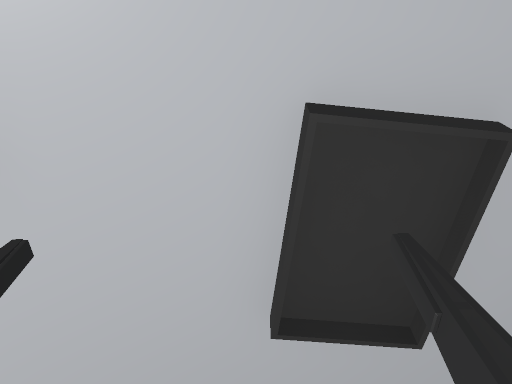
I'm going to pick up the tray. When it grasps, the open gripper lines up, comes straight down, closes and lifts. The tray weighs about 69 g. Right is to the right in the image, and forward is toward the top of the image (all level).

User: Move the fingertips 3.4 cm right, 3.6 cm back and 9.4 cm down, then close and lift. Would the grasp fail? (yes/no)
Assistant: no
